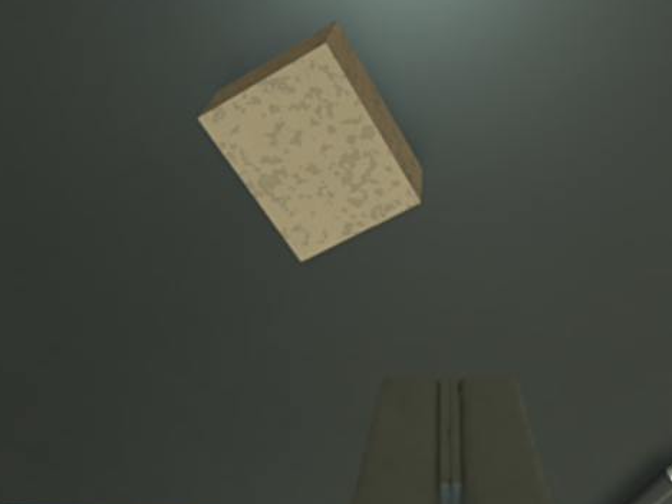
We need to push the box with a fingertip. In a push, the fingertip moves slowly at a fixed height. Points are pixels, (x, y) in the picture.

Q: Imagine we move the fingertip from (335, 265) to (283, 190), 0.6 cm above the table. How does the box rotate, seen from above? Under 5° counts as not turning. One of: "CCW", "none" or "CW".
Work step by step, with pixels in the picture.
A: In the picture, it goes mostly up.
The center of mass is at (318, 145). Projected to the push's height, it's at (321, 137).
The push's line passes left of the center of mass.
Pushing up, left of the center of mass, turns it clockwise.
Answer: CW
